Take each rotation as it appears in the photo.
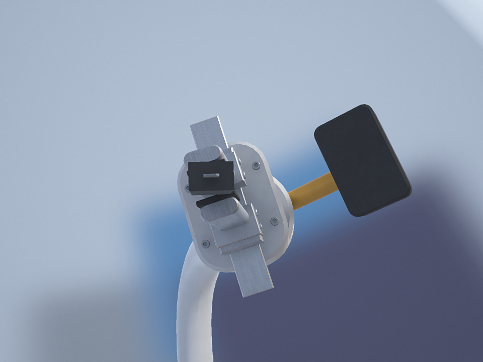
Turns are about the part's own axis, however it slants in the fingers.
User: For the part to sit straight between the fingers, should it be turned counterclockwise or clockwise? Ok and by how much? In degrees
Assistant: counterclockwise, 15 degrees
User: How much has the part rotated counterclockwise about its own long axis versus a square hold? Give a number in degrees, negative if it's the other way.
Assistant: -15
